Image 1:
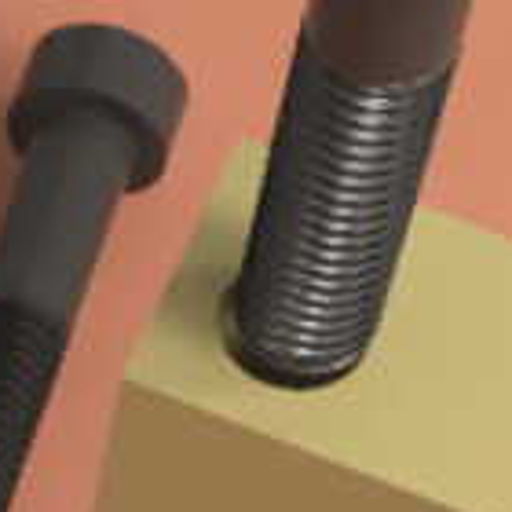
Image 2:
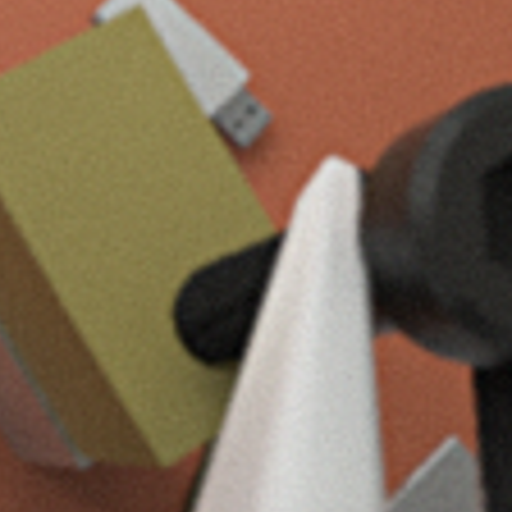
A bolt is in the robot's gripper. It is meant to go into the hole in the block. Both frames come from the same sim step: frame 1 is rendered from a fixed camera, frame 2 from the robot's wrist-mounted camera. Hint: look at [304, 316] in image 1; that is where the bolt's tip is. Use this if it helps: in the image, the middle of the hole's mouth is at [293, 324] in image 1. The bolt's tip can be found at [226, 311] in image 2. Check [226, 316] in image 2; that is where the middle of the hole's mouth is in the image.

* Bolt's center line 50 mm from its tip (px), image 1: [383, 25]
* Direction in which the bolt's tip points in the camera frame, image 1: [0.00, 0.42, 0.91]
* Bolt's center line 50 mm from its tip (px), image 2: [346, 276]
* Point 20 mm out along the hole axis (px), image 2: [267, 304]
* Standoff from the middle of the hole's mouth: 2 mm
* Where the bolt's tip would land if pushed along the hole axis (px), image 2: [222, 312]
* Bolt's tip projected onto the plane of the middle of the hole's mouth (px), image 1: [301, 326]
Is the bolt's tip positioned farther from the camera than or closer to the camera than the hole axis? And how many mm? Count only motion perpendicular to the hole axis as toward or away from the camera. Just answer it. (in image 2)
0 mm
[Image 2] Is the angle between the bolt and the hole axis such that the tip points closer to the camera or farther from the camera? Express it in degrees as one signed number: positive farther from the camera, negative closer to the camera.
0.2
